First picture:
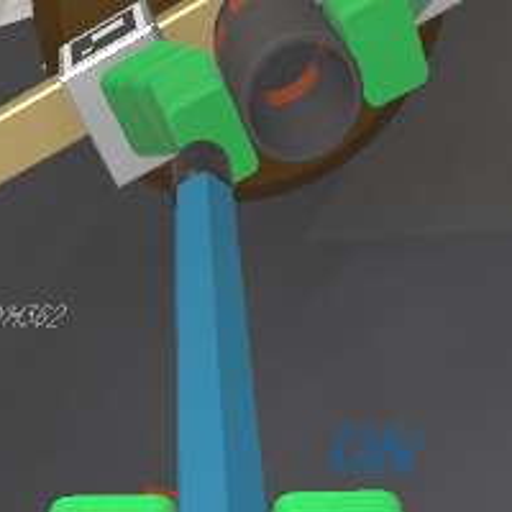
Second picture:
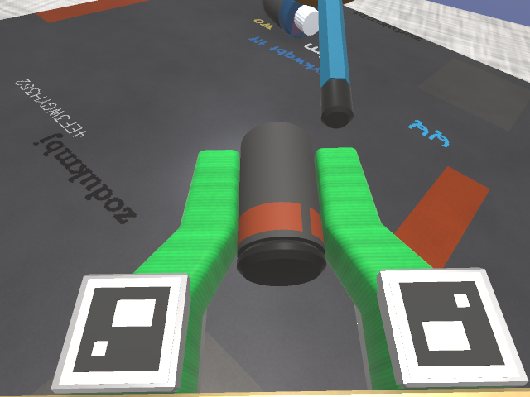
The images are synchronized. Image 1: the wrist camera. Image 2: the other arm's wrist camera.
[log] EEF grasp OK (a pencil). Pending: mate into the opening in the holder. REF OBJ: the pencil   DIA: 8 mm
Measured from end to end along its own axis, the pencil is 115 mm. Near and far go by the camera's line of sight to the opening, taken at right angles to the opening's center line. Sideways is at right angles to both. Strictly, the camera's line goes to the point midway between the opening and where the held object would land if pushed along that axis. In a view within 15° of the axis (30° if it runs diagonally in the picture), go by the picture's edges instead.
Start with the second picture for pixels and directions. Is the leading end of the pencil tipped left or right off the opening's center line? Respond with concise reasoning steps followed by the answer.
Leading end at [337, 120]
50 mm back along its center line: [330, 6]
If it were straight, that would be at [317, 12]
The difference has a component of 13.2 px right
At about 3.13 px/mm, that's 13.2 / 3.13 = 4.2 mm
Its back end leans asin(4.2 / 50) = 5° that way, so its leading end points left
Answer: Left
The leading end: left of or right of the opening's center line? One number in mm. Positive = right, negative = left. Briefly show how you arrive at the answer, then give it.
Leading end at [337, 120], opening at [276, 146]
Gap along the axis ≈ 7.3 mm
Pushed straight in, it lands at [341, 142]
Its miss has a component of 65.1 px right
Scale that way ≈ 4.23 px/mm
Offset = 65.1 / 4.23 = 15.4 mm
Answer: 15.4
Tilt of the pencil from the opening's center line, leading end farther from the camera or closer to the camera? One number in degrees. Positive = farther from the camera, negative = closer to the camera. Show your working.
Leading end at [337, 120]
50 mm back along its center line: [330, 6]
If it were straight, that would be at [317, 12]
The difference has a component of 3.8 px closer to the camera
At about 3.04 px/mm, that's 3.8 / 3.04 = 1.2 mm
Its back end leans asin(1.2 / 50) = 1° that way, so its leading end points farther from the camera
Answer: 1
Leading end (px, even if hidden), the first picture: [201, 167]
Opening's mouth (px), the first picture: [301, 100]
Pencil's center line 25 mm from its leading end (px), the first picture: [206, 250]
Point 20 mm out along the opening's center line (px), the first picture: [330, 155]
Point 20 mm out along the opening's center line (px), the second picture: [273, 91]
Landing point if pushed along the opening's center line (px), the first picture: [196, 147]
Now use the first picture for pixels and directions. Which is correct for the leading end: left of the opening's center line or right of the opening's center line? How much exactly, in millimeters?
15.5 mm left
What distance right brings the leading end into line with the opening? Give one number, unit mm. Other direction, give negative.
15.5
